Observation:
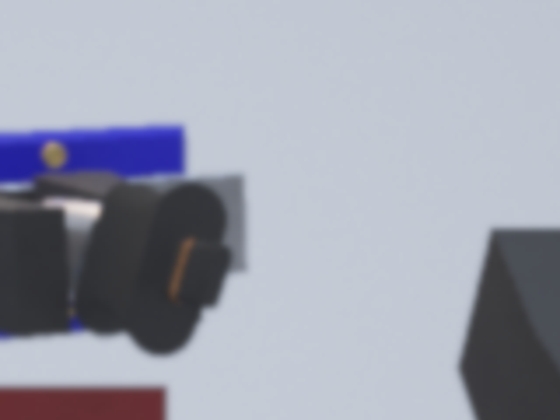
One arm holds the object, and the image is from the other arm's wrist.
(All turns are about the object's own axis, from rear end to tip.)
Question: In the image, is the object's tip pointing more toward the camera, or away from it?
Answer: toward
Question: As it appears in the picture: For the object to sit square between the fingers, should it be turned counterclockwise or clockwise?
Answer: counterclockwise
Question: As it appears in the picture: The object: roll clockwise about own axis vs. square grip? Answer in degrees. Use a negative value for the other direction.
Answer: 20
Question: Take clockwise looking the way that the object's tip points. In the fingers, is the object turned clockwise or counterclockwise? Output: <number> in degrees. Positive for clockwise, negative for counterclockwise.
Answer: -20
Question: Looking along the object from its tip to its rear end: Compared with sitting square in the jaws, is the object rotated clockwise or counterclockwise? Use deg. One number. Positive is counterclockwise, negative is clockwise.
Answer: -20
